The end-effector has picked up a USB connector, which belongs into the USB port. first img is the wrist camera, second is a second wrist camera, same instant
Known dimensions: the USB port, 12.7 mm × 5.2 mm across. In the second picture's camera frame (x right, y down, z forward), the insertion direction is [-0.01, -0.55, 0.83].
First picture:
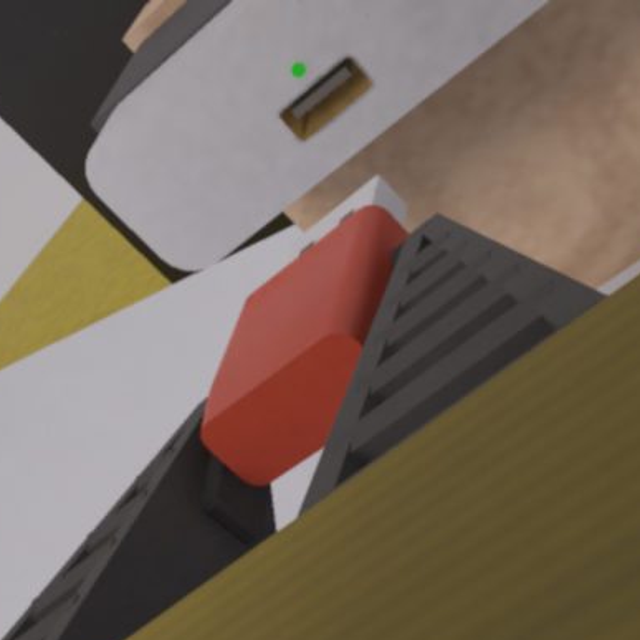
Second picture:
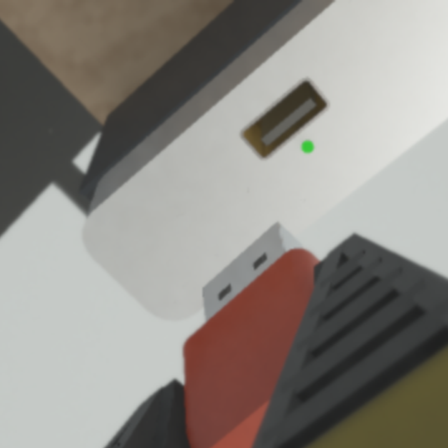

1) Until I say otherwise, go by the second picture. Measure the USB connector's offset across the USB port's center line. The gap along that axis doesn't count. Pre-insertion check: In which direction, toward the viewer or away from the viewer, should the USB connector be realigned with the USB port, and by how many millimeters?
Toward the viewer, 2.4 mm
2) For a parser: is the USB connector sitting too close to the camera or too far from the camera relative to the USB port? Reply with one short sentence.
It is too far from the camera.
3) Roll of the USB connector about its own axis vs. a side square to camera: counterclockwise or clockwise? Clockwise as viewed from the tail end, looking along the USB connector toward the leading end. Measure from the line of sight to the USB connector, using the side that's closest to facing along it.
counterclockwise
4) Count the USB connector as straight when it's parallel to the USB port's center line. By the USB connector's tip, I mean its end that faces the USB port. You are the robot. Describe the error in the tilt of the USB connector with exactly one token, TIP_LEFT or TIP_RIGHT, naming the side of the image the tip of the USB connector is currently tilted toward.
TIP_LEFT
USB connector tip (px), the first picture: (349, 224)
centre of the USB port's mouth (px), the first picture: (325, 100)
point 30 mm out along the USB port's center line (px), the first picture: (311, 191)
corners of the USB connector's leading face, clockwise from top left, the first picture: (291, 242), (378, 173), (408, 205), (321, 273)
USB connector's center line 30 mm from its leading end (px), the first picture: (303, 388)
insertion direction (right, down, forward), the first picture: [0.04, -0.56, 0.83]
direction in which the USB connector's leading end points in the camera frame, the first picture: [0.12, -0.56, 0.82]
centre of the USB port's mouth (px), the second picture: (284, 119)
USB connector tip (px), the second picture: (252, 267)
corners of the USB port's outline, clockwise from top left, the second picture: (240, 133), (306, 78), (328, 105), (263, 159)
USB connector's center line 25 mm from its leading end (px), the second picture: (273, 384)
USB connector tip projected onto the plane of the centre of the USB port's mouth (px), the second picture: (253, 136)
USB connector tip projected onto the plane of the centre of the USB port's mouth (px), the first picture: (360, 82)
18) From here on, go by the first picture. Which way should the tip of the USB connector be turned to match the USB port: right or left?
Left
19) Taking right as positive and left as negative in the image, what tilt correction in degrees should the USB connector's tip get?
-5°
